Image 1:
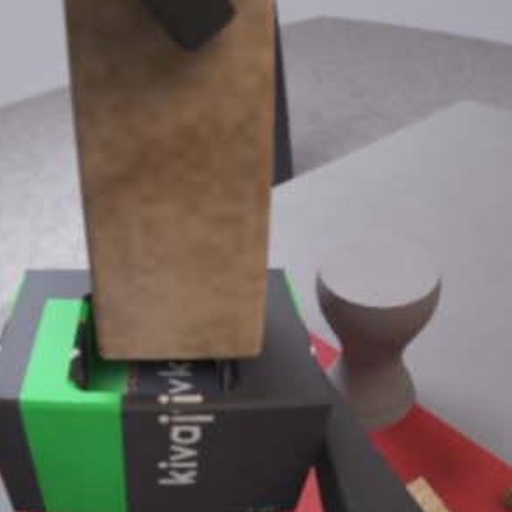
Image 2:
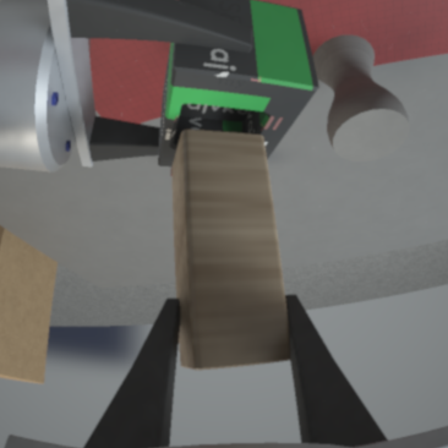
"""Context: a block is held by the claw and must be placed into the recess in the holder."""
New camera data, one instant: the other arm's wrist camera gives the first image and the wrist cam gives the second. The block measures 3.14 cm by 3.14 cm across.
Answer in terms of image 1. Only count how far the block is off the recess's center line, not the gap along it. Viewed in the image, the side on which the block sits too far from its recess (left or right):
Right
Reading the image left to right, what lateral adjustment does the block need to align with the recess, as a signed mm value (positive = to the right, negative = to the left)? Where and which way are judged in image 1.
-6 mm
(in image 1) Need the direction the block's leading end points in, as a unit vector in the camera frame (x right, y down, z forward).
[0.05, 0.92, 0.40]
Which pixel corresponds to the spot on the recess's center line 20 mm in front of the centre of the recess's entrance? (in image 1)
(153, 259)
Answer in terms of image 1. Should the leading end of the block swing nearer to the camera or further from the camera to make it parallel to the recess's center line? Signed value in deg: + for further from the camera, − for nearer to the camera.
3
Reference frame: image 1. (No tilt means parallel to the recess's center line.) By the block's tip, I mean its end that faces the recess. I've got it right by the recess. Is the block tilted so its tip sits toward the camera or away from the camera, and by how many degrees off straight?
Tip toward the camera, 3°
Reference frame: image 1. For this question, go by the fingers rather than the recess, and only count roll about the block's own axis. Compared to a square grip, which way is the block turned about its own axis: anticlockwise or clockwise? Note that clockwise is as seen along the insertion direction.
clockwise
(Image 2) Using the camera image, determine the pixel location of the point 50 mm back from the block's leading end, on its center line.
(225, 276)
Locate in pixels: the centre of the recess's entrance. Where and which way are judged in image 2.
(217, 132)
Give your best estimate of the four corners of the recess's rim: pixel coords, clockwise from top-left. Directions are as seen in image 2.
(181, 104), (268, 114), (245, 154), (172, 148)
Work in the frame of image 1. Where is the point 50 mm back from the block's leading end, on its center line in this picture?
(172, 77)
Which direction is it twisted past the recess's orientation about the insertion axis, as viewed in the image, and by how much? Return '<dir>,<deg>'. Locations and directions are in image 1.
clockwise,2
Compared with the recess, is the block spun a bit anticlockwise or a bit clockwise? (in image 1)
clockwise
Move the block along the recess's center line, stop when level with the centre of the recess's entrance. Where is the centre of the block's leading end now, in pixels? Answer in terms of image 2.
(214, 139)
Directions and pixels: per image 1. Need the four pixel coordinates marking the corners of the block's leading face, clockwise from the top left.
(116, 278), (242, 275), (259, 356), (101, 359)
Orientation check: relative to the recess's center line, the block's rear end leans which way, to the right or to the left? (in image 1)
left
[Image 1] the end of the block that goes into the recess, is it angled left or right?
right
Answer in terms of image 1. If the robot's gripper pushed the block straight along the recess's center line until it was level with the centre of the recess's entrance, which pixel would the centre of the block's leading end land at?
(179, 335)
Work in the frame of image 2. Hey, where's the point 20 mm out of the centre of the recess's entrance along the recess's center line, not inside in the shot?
(217, 178)
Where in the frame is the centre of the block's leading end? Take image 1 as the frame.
(179, 313)
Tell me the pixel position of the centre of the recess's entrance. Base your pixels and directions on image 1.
(153, 336)
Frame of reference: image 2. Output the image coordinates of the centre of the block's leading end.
(215, 152)
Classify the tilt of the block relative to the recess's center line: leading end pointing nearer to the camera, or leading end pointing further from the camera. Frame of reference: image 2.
further
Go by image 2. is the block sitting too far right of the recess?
no
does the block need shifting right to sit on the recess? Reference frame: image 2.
yes
